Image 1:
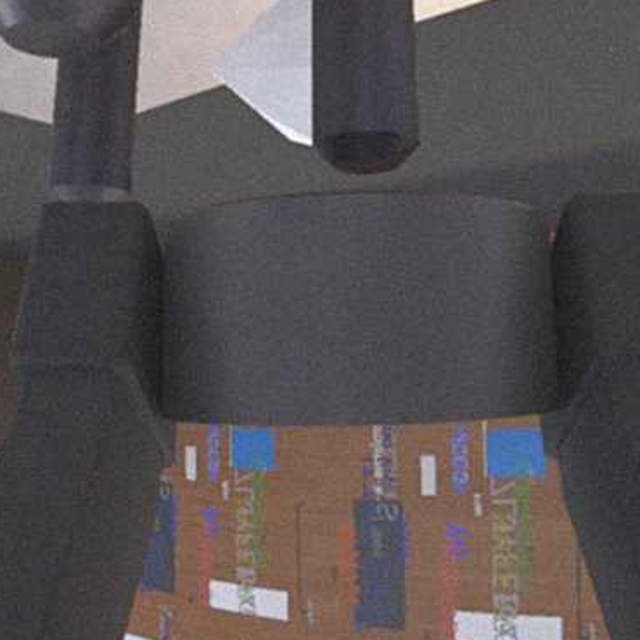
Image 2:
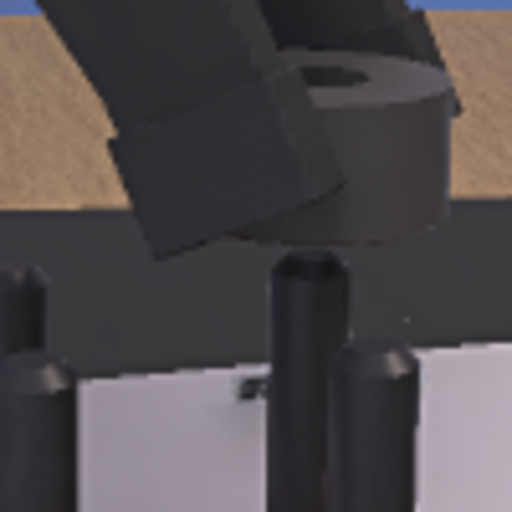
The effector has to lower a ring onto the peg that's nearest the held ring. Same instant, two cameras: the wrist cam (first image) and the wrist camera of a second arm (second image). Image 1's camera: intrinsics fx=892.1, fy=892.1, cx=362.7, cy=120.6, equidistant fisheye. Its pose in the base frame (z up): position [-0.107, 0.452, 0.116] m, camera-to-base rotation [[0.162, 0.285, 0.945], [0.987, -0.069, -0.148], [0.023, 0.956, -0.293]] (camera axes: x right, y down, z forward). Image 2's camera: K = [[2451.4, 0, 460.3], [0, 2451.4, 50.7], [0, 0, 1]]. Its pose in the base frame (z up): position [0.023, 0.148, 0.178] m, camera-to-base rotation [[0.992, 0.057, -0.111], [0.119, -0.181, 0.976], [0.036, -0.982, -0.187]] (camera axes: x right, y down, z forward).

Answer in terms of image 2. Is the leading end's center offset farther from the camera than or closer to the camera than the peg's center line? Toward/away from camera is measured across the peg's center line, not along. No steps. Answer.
closer
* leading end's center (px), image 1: (356, 231)
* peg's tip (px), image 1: (366, 166)
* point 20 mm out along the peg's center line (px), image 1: (371, 385)
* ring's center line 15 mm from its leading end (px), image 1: (360, 397)
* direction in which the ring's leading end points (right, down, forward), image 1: [-0.02, -0.96, 0.29]
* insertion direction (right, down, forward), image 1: [-0.02, -0.96, 0.29]
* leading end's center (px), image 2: (309, 209)
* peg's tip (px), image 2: (311, 253)
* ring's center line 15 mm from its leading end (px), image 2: (312, 90)
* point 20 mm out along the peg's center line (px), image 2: (315, 97)
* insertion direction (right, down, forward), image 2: [-0.04, 0.98, 0.19]
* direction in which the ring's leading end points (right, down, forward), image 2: [-0.04, 0.98, 0.19]
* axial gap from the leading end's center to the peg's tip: 6.0 mm
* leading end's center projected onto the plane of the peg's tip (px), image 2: (308, 256)
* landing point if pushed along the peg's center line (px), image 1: (355, 167)
